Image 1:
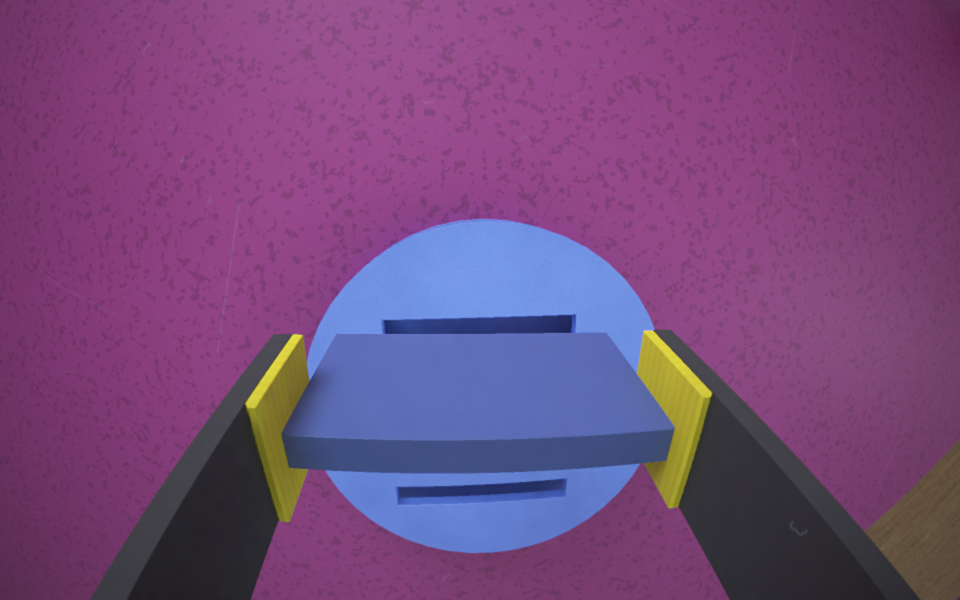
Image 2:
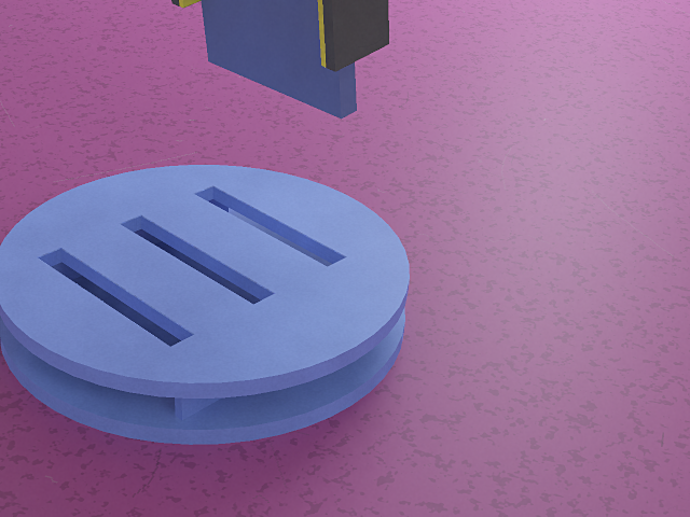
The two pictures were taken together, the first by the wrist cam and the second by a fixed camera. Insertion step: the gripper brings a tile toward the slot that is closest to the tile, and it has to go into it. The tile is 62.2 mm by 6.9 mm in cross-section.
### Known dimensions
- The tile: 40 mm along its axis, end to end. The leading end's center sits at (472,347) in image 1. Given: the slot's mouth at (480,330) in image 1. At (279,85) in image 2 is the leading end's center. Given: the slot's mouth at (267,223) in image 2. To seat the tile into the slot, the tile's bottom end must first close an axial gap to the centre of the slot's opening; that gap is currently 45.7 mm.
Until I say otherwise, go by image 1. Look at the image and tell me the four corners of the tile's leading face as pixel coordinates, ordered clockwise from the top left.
(336,333), (606,331), (602,358), (339,360)
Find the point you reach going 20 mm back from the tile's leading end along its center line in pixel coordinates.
(476,391)
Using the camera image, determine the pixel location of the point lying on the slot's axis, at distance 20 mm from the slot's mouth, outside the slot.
(485,349)
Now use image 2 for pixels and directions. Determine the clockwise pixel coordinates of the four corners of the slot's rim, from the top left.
(194,193), (213,185), (345,256), (327,266)
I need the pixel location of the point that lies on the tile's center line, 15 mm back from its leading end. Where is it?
(275,42)
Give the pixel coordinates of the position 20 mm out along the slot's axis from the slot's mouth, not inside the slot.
(268,170)
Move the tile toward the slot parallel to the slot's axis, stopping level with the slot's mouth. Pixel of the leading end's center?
(275,209)
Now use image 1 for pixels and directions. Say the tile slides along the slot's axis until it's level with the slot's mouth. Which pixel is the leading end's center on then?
(464,304)
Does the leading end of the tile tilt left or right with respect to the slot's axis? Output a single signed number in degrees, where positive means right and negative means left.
1
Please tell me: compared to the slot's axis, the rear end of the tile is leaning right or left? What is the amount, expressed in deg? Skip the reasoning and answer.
1° left
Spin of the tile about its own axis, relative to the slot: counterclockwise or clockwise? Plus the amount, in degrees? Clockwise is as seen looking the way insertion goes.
1° clockwise
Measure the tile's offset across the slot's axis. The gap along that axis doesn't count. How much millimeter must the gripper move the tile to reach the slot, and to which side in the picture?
5 mm to the right
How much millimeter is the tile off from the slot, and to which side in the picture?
5 mm to the left
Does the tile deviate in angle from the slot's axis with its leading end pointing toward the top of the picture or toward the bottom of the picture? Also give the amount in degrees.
7° up
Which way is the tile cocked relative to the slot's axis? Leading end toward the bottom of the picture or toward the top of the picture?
Up
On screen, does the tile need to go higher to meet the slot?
No
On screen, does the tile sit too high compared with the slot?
Yes
